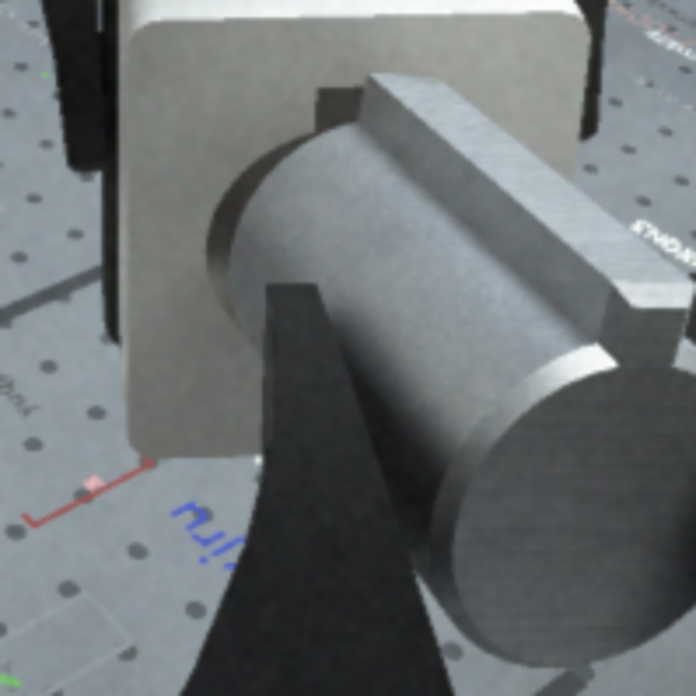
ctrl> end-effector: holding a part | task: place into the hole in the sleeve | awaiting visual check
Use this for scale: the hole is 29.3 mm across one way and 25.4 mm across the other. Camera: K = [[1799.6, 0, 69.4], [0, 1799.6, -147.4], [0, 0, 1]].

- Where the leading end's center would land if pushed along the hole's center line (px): (351, 223)
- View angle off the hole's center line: 37 degrees
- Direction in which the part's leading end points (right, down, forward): [-0.27, -0.25, 0.93]

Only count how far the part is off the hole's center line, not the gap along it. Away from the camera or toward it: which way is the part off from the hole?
toward

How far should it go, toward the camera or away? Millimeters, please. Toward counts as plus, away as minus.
-2.4 mm
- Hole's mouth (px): (347, 247)

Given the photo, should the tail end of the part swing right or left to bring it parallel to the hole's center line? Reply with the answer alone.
Left

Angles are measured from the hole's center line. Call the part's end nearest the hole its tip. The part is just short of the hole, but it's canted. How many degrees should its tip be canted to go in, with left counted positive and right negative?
-16°
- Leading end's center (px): (358, 247)

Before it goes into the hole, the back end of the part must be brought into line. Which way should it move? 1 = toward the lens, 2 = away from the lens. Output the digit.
2

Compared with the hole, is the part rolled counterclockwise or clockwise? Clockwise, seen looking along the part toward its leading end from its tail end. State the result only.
Clockwise

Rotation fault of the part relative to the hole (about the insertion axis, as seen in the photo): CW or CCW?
CW
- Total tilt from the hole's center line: 17 degrees
